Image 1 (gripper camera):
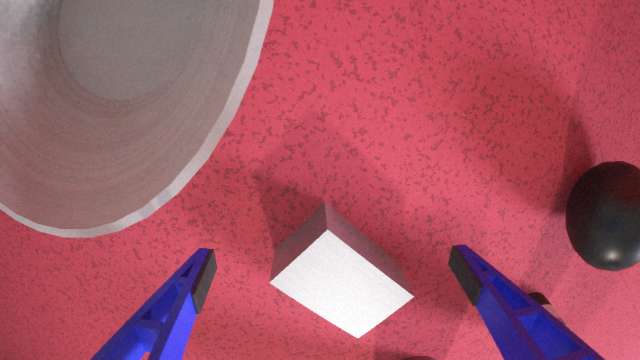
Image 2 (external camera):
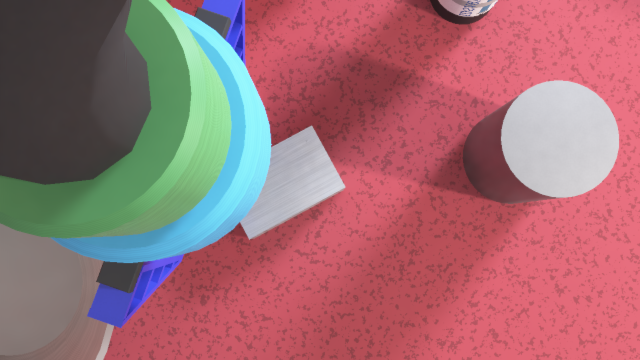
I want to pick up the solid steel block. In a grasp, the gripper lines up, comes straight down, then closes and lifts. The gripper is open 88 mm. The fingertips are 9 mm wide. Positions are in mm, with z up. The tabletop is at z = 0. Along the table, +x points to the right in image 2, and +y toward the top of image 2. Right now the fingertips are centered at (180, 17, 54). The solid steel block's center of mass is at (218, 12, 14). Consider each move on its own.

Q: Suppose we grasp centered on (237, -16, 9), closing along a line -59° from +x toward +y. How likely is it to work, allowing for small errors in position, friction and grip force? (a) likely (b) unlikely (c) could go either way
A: b

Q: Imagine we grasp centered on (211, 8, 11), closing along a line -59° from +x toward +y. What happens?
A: It's held firmly, and lifts cleanly.

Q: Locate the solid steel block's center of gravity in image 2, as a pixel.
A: (282, 183)

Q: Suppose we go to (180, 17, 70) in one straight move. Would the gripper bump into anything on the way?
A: No

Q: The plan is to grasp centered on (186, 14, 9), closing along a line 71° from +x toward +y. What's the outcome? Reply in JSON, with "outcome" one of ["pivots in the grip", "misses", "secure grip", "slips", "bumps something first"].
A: {"outcome": "slips"}

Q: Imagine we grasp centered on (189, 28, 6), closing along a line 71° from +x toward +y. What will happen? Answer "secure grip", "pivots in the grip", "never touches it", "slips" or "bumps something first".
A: slips

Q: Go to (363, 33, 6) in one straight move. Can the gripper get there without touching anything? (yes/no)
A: yes

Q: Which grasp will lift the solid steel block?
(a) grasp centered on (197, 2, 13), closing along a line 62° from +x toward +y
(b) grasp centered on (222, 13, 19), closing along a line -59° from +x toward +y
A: (b)

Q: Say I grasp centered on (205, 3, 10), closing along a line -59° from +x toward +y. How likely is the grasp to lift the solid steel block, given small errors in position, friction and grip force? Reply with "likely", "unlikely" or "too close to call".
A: likely

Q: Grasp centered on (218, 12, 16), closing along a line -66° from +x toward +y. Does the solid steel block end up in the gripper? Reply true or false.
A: true

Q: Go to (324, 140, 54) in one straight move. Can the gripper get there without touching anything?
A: Yes

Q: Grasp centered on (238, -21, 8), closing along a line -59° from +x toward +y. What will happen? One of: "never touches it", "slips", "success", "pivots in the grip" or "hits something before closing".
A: hits something before closing

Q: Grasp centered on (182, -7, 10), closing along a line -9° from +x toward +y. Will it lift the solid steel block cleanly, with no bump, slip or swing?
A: No.
